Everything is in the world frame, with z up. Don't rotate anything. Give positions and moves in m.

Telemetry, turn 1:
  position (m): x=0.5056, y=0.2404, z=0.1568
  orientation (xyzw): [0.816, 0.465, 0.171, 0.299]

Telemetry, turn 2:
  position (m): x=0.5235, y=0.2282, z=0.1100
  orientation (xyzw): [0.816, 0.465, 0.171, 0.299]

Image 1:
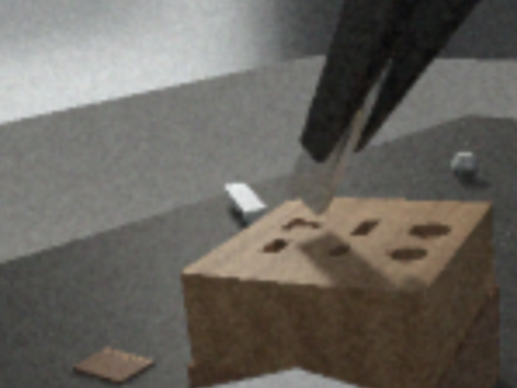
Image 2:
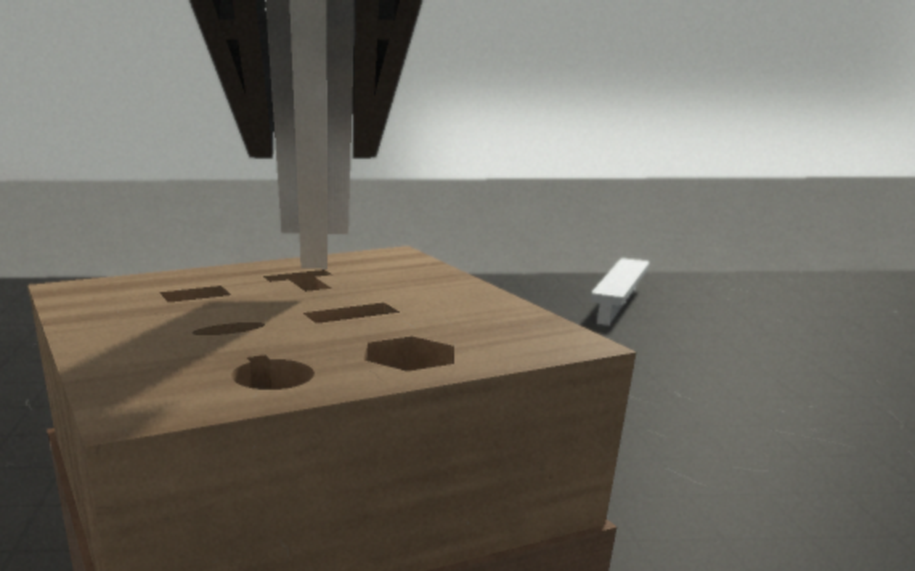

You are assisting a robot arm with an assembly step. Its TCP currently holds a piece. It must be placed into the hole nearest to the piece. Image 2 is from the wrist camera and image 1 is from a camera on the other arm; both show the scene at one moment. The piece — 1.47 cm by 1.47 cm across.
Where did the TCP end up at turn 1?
x=0.5056, y=0.2404, z=0.1568
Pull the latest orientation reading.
[0.816, 0.465, 0.171, 0.299]
